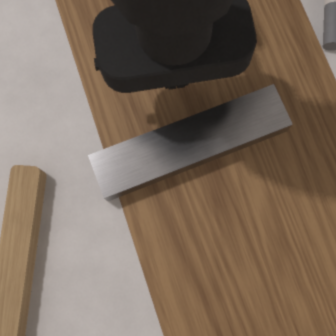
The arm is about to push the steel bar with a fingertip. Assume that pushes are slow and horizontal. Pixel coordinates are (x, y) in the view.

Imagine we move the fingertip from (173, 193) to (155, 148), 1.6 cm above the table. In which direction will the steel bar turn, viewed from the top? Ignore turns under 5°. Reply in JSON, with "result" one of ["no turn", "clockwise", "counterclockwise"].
{"result": "clockwise"}
